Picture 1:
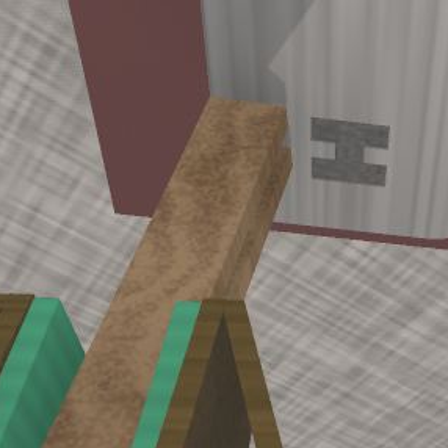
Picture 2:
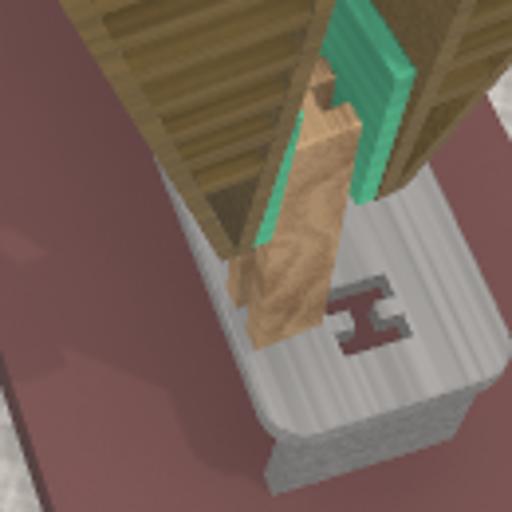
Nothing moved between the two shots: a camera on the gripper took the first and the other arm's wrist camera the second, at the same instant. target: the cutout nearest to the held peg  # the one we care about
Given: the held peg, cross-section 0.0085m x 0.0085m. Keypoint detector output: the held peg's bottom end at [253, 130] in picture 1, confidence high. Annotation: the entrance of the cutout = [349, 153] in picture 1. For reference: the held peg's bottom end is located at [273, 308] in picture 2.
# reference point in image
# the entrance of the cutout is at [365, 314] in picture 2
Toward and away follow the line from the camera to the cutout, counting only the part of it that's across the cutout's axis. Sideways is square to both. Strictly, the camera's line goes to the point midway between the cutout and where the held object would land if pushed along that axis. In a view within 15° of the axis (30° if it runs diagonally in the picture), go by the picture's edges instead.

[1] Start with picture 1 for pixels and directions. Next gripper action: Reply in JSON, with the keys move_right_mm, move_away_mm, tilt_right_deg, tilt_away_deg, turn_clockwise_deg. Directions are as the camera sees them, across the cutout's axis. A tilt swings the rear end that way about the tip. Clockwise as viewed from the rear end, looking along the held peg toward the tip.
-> {"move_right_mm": 11.2, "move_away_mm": 1.3, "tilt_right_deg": 5, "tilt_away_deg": -4, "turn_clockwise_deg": 4}

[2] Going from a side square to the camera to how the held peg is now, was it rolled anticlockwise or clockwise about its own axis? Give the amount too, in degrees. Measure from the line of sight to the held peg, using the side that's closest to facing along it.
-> Anticlockwise, 24.1°
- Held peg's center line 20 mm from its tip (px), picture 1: [201, 254]
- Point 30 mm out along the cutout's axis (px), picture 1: [318, 342]
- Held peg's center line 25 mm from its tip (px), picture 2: [287, 217]
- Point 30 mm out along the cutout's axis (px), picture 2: [412, 185]
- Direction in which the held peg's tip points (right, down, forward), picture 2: [0.08, 0.58, 0.81]
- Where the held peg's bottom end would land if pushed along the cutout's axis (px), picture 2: [271, 315]
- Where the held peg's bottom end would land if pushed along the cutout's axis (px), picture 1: [256, 120]
